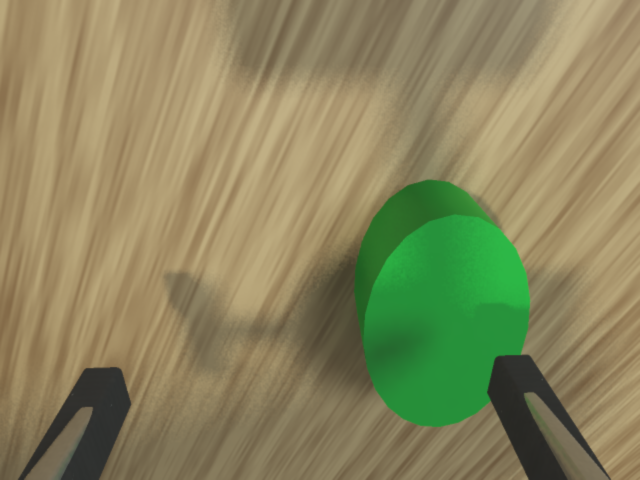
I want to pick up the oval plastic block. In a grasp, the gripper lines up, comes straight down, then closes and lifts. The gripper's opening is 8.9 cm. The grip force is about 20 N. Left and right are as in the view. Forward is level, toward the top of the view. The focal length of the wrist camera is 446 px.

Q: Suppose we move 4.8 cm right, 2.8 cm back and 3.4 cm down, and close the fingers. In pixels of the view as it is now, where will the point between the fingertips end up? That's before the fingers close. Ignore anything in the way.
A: [449, 362]

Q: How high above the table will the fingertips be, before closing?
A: 1.8 cm

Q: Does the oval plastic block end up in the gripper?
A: Yes.

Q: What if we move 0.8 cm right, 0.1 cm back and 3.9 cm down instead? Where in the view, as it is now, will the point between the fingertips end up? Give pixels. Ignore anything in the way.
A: [332, 293]

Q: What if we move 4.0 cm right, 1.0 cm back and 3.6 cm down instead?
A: [429, 317]

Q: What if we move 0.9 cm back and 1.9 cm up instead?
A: [312, 474]

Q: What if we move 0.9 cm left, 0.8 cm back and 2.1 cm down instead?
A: [280, 348]

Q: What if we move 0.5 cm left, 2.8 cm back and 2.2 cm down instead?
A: [295, 395]

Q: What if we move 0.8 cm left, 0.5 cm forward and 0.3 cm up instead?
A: [274, 376]
